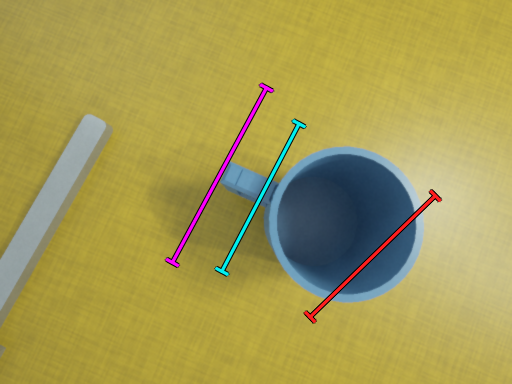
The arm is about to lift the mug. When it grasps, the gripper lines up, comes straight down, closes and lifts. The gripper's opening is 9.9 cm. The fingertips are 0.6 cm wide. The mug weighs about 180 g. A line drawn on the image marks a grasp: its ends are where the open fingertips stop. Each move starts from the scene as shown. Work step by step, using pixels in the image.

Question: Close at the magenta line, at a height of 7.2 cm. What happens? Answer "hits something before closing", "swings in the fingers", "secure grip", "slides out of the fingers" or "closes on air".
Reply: Open fingertips: (172, 262) and (266, 87)
Way in: clear.
Between the pads: nothing. They close 0.2 cm short of it.
Answer: closes on air

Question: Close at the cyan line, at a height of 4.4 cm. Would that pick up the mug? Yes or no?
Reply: Open fingertips: (221, 271) and (299, 123)
Way in: clear.
The fingers overlap it by 2.6 cm from their tips.
Width at the pads: 1.1 cm
Once gripped, the pads press on it head-on.
Weight: about 180 g
Center of mass: (313, 217), 3.5 cm horizontally from the middle of where it's gripped
The pads can hold that.
Answer: Yes
